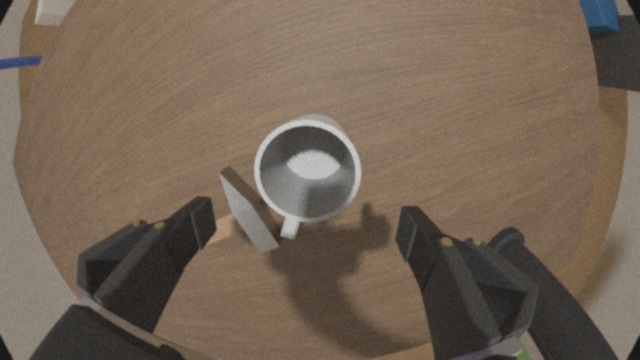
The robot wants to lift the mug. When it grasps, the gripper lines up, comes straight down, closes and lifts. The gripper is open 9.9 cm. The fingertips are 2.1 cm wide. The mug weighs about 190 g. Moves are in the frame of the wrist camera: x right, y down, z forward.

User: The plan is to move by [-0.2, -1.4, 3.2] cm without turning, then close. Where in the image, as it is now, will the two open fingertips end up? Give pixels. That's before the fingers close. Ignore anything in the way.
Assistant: [232, 187] and [378, 193]

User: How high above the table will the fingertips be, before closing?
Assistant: 9.2 cm

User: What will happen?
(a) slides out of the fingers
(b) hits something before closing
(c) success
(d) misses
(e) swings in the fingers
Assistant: d
